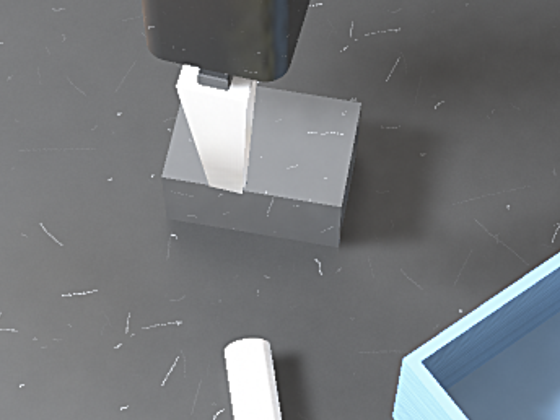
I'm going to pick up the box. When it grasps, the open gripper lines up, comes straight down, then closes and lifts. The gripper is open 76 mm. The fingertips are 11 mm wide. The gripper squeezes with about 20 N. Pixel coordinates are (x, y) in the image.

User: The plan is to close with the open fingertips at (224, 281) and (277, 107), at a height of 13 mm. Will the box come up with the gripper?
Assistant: Yes.
